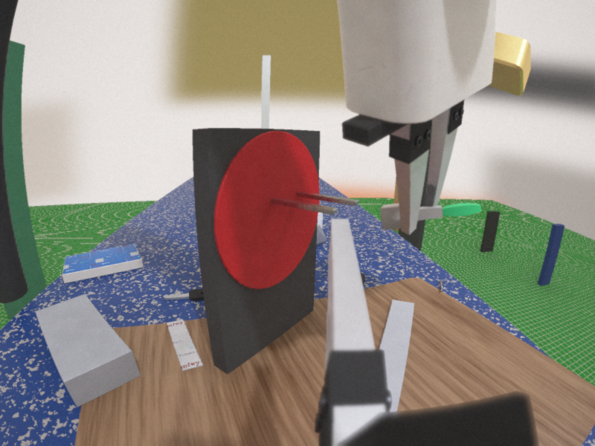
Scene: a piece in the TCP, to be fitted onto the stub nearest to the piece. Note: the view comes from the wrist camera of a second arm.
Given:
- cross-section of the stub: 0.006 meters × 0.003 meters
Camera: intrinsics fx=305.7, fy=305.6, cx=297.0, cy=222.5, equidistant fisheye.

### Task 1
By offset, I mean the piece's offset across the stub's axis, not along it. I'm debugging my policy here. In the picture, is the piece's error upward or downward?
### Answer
Upward
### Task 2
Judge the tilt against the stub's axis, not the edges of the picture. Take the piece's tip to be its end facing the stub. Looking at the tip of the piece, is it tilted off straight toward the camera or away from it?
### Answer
Toward
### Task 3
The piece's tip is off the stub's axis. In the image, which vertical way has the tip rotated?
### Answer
Down
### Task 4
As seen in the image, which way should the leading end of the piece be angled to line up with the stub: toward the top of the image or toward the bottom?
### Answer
top
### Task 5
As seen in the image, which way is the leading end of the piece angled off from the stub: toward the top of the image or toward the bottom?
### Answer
bottom
